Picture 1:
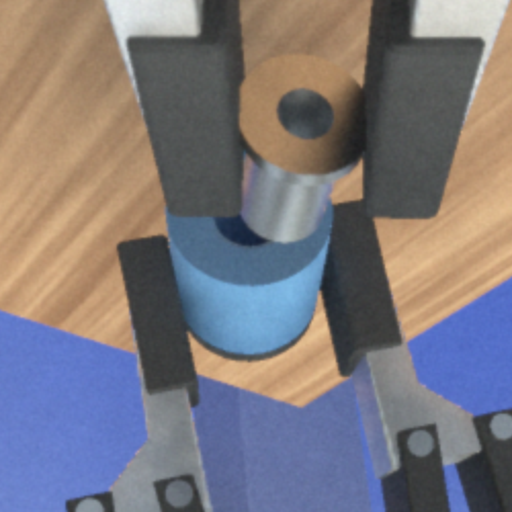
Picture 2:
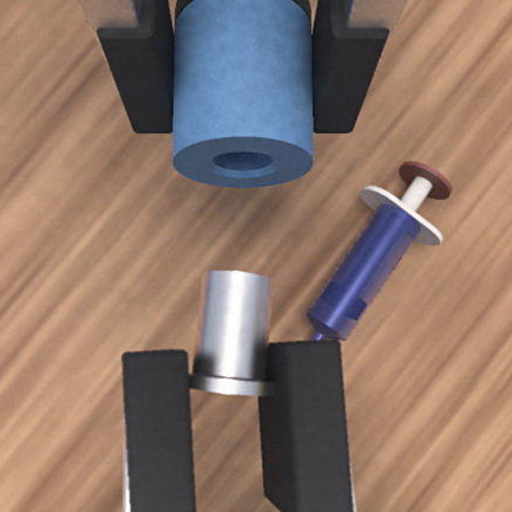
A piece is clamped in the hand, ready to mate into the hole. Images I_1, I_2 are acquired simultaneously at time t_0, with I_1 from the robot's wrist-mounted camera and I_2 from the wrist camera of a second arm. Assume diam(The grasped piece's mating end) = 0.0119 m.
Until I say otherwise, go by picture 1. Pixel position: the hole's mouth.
(249, 209)
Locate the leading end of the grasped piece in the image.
(281, 202)
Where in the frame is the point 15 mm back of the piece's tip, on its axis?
(300, 132)
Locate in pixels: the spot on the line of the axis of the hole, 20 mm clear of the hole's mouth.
(251, 132)
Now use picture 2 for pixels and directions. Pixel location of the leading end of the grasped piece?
(238, 278)
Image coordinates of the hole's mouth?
(243, 165)
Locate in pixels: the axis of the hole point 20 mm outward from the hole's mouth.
(243, 264)
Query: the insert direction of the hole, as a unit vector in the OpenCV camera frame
[0.00, -1.00, 0.10]
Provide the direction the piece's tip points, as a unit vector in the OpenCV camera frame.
[0.10, -0.99, 0.13]
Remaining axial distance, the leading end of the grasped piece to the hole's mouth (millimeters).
25 mm
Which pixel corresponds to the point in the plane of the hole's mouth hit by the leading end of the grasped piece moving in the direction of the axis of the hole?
(238, 133)
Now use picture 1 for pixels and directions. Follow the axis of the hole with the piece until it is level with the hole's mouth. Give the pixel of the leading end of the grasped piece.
(273, 289)
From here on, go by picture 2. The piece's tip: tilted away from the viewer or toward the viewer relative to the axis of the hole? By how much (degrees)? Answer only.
Away, 2 deg
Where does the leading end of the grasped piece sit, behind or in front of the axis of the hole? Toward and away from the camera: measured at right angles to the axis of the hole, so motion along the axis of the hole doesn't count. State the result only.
In front
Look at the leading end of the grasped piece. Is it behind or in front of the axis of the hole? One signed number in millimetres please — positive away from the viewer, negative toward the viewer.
-15
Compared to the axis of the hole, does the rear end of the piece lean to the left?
Yes
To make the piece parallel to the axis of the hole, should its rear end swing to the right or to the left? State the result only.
Right
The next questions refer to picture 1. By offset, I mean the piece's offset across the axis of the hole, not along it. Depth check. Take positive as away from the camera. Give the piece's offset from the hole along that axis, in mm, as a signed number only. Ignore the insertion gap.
-14
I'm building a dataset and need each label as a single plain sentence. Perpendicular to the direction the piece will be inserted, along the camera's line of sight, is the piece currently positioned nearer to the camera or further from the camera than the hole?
It is positioned nearer to the camera.
